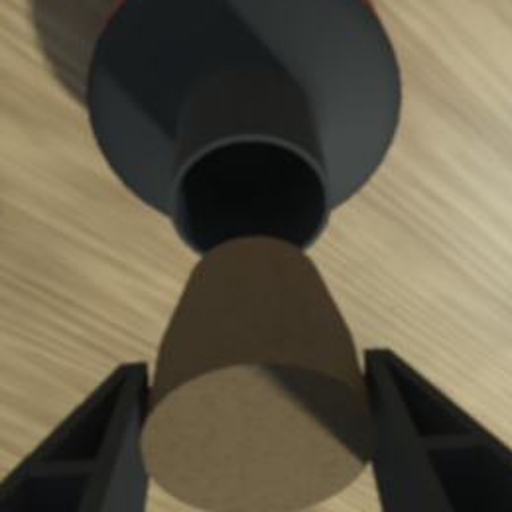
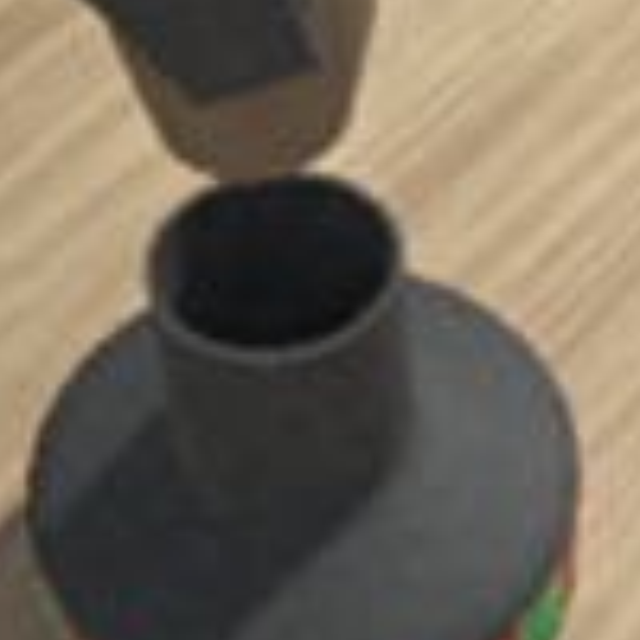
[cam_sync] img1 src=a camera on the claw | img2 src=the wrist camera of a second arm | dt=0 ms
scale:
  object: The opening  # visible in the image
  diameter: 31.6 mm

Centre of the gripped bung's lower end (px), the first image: (254, 290)
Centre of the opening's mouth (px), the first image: (251, 206)
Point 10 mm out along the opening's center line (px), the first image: (252, 234)
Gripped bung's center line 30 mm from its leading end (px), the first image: (259, 429)
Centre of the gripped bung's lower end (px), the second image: (254, 111)
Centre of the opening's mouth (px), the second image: (273, 260)
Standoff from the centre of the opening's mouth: 2.65 cm
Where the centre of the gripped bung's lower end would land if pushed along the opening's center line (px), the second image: (273, 259)
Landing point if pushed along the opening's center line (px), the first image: (251, 206)

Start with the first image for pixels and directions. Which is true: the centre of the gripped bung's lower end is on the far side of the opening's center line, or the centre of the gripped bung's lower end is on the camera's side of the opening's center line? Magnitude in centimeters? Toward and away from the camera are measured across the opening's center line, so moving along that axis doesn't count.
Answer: 0.00 cm

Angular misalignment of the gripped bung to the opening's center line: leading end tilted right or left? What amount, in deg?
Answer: 0°

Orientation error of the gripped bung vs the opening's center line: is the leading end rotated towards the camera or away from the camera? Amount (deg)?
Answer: 0°

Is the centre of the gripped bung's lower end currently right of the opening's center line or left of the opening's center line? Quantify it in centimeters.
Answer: Right, 0.01 cm
